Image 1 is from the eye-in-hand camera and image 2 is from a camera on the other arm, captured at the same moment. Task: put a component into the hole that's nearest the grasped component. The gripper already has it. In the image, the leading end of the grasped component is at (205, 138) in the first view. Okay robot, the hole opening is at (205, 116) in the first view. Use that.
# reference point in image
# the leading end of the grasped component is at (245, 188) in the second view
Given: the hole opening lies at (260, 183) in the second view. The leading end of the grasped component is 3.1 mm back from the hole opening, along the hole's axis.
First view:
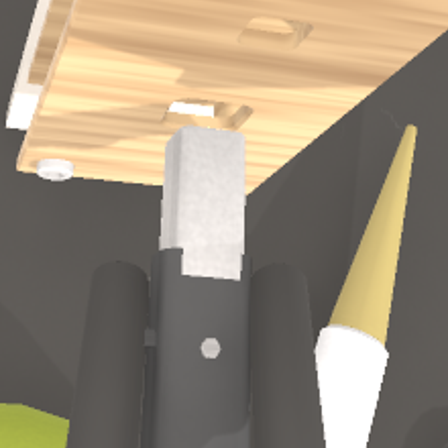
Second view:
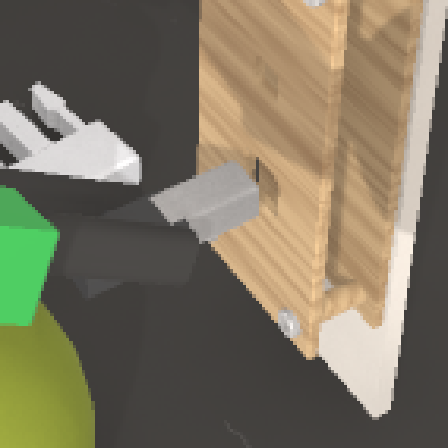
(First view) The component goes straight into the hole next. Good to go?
Yes. It's lined up and straight, so guide it straight in.
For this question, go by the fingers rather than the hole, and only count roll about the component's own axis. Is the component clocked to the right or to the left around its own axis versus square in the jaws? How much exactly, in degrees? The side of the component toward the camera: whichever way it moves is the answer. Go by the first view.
right, 18°
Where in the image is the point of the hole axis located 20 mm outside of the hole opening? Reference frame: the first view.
(203, 272)
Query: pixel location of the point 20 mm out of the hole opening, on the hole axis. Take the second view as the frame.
(166, 224)
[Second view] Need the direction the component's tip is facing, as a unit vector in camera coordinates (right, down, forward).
[0.89, -0.35, 0.30]
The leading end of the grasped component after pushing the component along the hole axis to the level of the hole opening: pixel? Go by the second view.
(260, 181)
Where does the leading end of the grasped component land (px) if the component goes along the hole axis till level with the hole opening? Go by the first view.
(205, 115)
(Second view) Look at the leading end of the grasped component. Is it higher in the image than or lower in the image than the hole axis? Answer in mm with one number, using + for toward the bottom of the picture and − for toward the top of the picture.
0
